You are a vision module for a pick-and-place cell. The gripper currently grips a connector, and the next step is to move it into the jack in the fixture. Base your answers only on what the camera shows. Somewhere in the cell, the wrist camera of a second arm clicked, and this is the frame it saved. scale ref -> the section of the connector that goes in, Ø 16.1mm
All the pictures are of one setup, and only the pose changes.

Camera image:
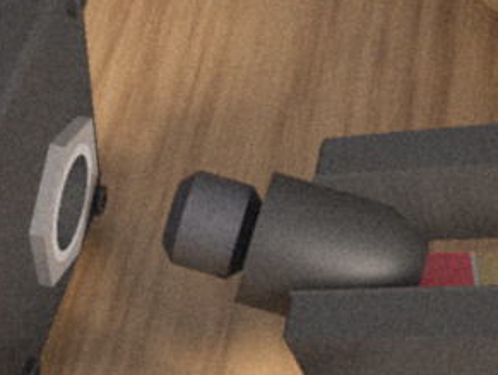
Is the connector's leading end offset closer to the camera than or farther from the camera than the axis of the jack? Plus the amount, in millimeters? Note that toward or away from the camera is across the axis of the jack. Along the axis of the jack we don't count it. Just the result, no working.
Closer, 2.9 mm
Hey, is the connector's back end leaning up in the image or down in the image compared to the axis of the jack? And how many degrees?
Down, 4 degrees
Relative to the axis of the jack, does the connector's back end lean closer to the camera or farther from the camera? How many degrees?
Farther, 5 degrees
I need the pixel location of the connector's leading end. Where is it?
(171, 212)
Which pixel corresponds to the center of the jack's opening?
(72, 202)
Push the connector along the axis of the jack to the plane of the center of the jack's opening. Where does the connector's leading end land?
(70, 190)

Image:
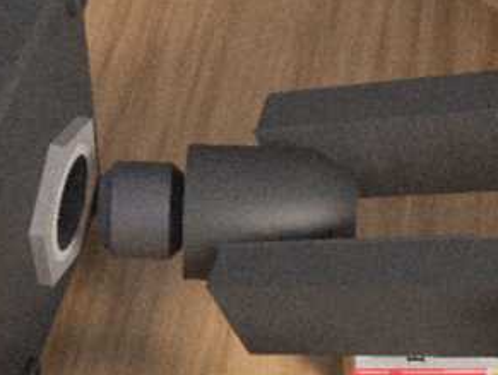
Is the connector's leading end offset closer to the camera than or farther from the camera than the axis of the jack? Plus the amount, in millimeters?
Closer, 4.6 mm
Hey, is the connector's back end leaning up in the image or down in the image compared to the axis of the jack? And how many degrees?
Up, 10 degrees
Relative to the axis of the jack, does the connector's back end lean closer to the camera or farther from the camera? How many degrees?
Farther, 7 degrees
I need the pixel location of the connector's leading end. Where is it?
(101, 209)
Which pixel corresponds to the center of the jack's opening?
(72, 202)
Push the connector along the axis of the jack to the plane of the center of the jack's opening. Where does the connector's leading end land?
(65, 201)

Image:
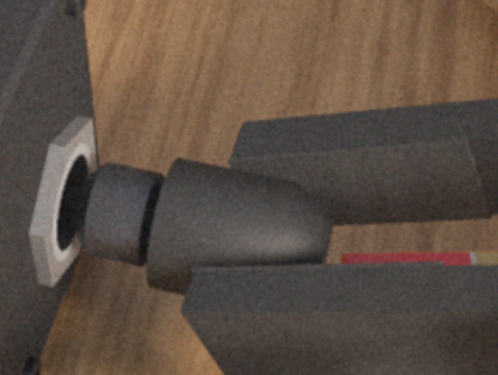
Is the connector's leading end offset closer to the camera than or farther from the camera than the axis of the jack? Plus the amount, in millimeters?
0.0 mm
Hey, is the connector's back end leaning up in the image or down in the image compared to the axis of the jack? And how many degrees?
0 degrees
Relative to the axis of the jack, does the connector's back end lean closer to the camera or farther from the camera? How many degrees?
0 degrees
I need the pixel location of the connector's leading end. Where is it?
(85, 205)
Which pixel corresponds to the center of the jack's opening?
(72, 202)
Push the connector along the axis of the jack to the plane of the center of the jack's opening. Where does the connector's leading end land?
(72, 202)

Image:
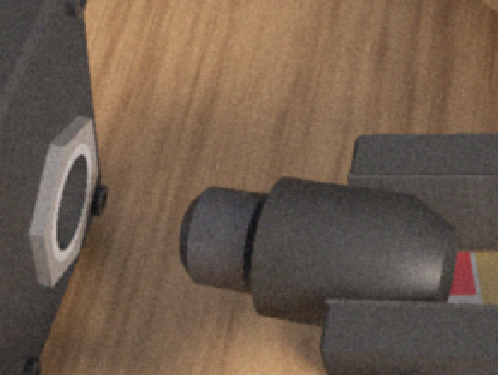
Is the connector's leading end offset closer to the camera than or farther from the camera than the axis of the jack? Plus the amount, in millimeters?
Closer, 6.1 mm
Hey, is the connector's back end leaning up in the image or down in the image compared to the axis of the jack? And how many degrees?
Up, 3 degrees
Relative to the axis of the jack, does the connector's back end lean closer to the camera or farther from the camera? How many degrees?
Closer, 11 degrees
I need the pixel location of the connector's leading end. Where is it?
(191, 232)
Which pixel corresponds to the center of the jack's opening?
(72, 202)
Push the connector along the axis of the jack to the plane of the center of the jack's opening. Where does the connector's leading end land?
(62, 204)

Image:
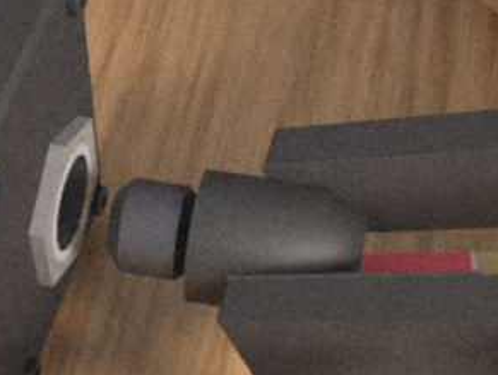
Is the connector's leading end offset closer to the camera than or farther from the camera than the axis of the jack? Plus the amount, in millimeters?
Closer, 1.1 mm
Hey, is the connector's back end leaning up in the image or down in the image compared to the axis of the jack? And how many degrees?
Up, 4 degrees
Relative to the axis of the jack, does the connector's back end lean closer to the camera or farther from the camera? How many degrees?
Farther, 2 degrees
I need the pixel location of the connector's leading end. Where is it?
(114, 222)
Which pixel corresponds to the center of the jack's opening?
(72, 202)
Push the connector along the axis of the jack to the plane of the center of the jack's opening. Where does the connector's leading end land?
(68, 212)

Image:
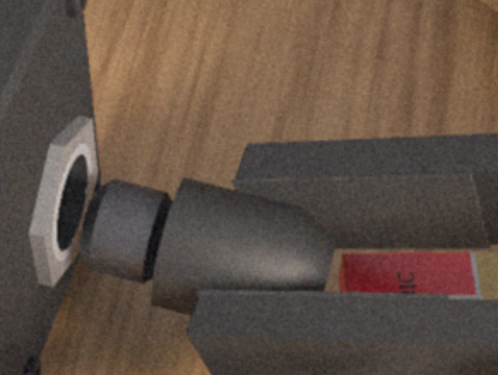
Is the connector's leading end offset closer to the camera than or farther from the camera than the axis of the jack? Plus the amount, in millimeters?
Farther, 1.0 mm
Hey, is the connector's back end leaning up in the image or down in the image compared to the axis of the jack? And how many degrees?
Down, 2 degrees
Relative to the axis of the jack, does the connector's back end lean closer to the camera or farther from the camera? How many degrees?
Farther, 3 degrees
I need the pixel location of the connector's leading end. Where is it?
(89, 221)
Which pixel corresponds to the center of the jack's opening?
(72, 202)
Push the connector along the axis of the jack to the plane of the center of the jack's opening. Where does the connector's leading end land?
(70, 216)
